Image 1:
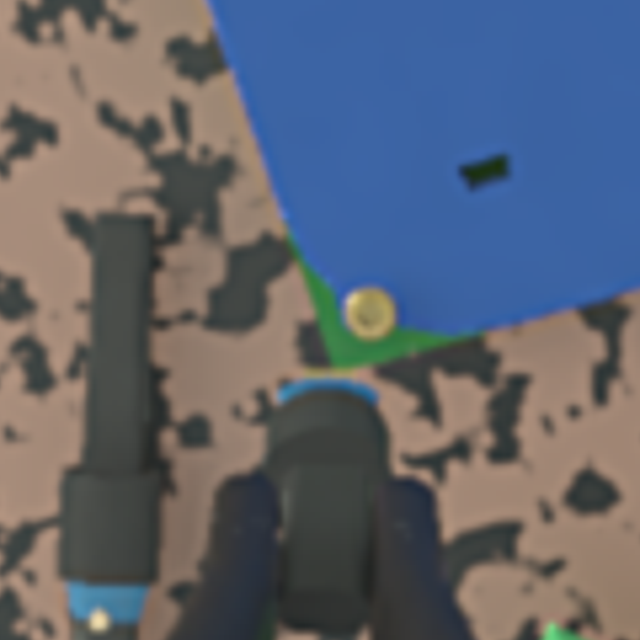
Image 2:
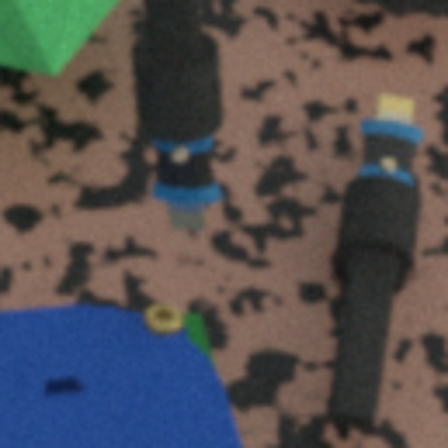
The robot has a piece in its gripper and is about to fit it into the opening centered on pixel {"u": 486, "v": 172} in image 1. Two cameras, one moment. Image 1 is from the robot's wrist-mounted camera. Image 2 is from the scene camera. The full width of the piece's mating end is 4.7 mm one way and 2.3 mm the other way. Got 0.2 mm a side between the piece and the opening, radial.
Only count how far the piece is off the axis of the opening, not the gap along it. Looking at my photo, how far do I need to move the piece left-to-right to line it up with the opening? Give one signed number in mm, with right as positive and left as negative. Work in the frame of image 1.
+13.2 mm
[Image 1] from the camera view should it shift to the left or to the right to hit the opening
to the right
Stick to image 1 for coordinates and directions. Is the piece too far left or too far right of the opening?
left
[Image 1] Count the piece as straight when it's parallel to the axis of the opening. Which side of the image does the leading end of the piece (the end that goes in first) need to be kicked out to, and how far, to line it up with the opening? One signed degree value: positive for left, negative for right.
-6°
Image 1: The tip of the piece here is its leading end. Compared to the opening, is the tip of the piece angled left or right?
Left.
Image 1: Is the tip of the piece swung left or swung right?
It's swung left.
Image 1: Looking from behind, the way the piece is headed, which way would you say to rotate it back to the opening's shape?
Counterclockwise.
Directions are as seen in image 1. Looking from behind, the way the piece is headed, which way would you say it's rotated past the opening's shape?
Clockwise.
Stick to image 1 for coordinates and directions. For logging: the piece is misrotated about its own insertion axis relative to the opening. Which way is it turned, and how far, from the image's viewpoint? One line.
clockwise 20 degrees
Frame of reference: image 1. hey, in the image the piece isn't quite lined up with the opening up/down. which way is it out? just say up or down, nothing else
down
